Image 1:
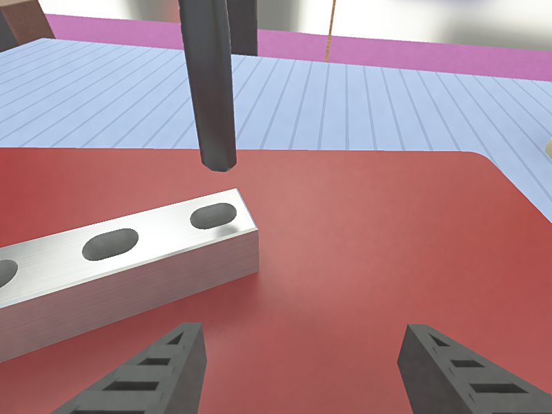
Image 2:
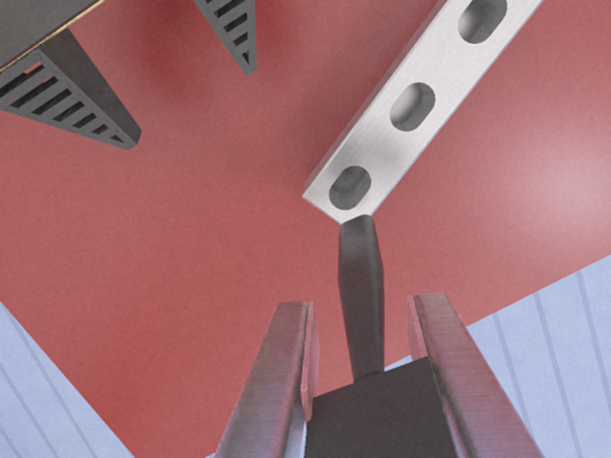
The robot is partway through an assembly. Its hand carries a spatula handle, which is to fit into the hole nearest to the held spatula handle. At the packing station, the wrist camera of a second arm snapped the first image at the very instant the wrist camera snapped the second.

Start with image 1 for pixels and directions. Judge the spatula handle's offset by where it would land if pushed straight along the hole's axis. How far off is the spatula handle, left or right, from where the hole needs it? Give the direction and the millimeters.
7 mm right
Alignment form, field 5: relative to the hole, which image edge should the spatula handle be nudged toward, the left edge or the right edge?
Left edge
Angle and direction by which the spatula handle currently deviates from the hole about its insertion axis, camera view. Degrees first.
28° clockwise
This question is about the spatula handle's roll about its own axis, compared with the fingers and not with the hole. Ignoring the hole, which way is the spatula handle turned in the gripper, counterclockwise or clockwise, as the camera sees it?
It's turned counterclockwise in the gripper.
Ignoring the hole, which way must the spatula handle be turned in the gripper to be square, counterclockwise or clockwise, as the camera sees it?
It must be turned clockwise in the gripper.
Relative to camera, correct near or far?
Near
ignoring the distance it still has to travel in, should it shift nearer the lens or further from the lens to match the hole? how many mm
nearer the lens, 10 mm
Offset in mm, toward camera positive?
-10 mm
